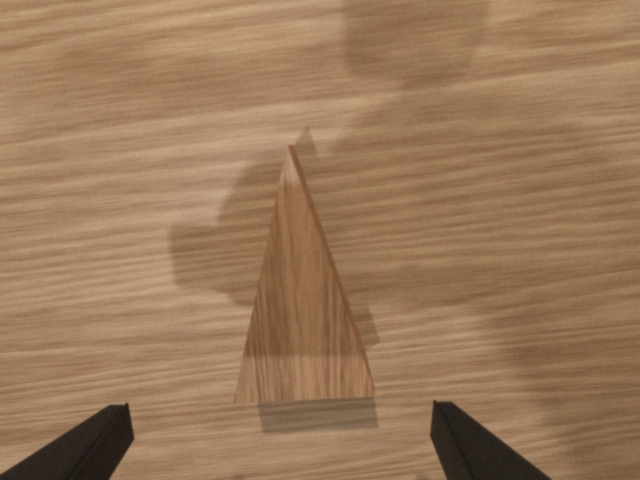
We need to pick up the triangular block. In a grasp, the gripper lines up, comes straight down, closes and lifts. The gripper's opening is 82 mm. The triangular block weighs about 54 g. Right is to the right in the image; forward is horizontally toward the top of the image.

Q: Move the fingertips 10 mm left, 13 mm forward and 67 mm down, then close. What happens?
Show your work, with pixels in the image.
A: Open fingertips: [182, 283] and [365, 281]
Their height above the table: 4 mm
Way in: clear.
The fingers overlap it by 28 mm from their tips.
Width at the pads: 37 mm
Once gripped, the pads press on it about 15° from head-on.
Weight: about 54 g
Center of mass: [301, 307], 6 mm horizontally from the middle of where it's gripped
The pads can hold that.
Answer: It's held firmly, and lifts cleanly.

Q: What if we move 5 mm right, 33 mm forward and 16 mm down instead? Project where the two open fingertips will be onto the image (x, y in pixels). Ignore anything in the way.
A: [161, 285] and [440, 283]

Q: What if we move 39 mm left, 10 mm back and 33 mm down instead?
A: [76, 375] and [297, 373]

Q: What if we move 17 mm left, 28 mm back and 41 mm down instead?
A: [150, 400] and [351, 398]

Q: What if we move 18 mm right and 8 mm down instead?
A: [205, 400] and [482, 398]
